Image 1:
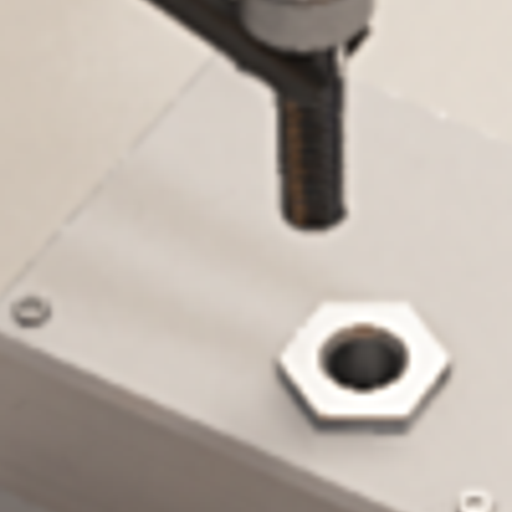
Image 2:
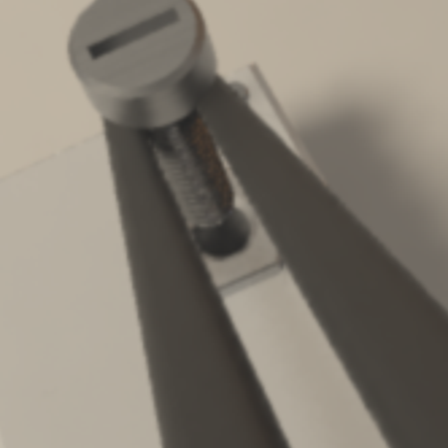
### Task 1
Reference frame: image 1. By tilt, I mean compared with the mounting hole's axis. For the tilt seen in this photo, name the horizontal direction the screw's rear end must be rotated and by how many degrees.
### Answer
Right, 2.4°
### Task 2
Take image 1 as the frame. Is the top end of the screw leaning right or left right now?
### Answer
Left
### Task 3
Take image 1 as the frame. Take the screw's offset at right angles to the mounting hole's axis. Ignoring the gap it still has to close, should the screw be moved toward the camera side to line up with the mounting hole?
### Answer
Yes
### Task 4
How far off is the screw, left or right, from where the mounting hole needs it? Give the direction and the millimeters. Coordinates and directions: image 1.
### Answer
6 mm left
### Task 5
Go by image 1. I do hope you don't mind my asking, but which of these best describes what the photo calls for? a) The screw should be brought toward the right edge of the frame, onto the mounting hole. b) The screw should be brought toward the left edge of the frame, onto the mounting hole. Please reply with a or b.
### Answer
a
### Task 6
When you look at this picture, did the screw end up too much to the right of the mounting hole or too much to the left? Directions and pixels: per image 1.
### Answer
left
